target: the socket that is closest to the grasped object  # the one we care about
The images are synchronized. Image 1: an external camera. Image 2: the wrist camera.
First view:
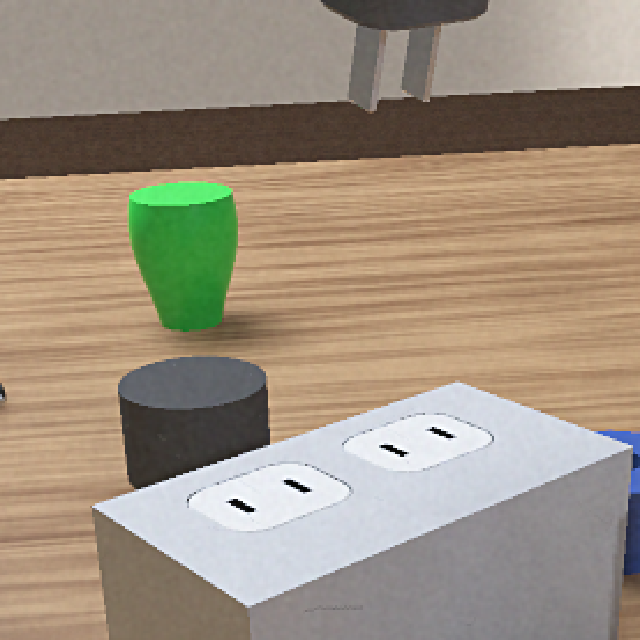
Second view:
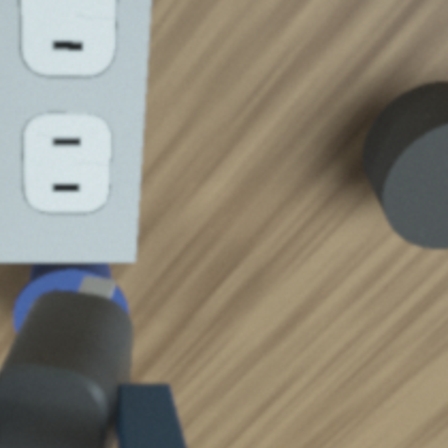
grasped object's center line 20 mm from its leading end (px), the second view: (76, 363)

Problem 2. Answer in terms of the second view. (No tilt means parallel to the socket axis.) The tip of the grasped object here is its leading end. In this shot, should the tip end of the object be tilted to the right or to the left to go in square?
It should be tilted to the left.

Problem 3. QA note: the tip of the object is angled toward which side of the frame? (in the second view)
Right
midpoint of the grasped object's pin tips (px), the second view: (99, 306)
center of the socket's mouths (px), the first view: (418, 441)
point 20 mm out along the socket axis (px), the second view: (67, 204)

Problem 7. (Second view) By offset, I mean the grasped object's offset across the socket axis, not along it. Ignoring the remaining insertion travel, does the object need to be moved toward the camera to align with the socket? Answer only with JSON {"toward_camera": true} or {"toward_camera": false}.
{"toward_camera": false}

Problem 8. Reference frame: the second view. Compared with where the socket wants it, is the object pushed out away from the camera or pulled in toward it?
Pulled in
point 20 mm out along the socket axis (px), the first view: (417, 345)
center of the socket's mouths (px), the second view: (66, 165)
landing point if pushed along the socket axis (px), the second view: (91, 160)

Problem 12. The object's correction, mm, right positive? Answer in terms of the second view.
-6.4 mm

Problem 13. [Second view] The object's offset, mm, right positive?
6.4 mm
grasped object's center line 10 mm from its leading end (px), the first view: (396, 45)
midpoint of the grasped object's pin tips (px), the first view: (388, 101)
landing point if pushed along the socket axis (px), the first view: (392, 434)

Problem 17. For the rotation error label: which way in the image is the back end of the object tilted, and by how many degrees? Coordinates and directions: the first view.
Right, 9°

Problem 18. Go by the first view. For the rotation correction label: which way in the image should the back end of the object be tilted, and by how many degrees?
Left, 9°
